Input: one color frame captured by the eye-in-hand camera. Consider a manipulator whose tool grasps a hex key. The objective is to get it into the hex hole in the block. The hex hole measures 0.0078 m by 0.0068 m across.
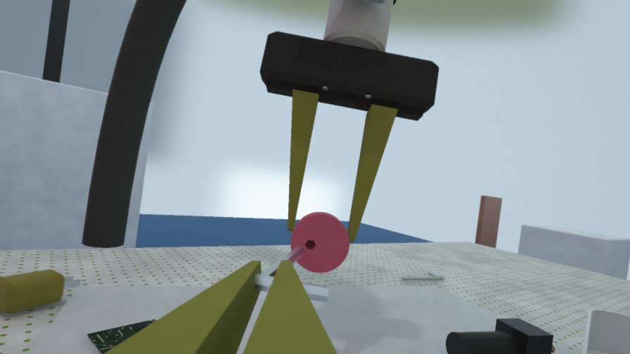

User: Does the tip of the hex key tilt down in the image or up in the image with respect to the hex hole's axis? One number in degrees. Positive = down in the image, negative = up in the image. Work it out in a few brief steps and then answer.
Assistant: Tip at (299, 250)
50 mm back along its center line: (281, 266)
If it were straight, that would be at (297, 270)
The difference has a component of 3.7 px up in the image
At about 1.87 px/mm, that's 3.7 / 1.87 = 2.0 mm
Its rear end leans asin(2.0 / 50) = 2° that way, so its tip points down in the image
Final answer: 2

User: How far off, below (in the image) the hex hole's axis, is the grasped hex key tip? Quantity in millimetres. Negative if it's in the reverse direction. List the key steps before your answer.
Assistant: Tip at (299, 250), hex hole at (310, 245)
Gap along the axis ≈ 11.7 mm
Pushed straight in, it lands at (300, 247)
Its miss has a component of 2.1 px down in the image
Scale that way ≈ 1.41 px/mm
Offset = 2.1 / 1.41 = 1.5 mm
Final answer: 1.5

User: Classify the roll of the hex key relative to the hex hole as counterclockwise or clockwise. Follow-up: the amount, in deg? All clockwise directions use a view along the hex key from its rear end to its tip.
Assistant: 3 deg counterclockwise

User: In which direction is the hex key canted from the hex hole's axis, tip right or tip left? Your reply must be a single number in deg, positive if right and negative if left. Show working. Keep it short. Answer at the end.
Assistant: Tip at (299, 250)
50 mm back along its center line: (281, 266)
If it were straight, that would be at (297, 270)
The difference has a component of 15.6 px left
At about 1.87 px/mm, that's 15.6 / 1.87 = 8.3 mm
Its rear end leans asin(8.3 / 50) = 10° that way, so its tip points right
Final answer: 10

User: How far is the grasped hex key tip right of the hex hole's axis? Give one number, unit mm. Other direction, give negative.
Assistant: -7.1

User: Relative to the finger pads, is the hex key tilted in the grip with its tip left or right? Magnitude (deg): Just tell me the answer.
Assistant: 10 deg right

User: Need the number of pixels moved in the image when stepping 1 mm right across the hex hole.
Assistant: 1.4

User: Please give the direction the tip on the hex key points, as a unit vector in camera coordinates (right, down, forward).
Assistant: [0.15, 0.04, 0.99]

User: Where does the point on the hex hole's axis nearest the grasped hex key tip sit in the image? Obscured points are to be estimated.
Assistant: (310, 248)
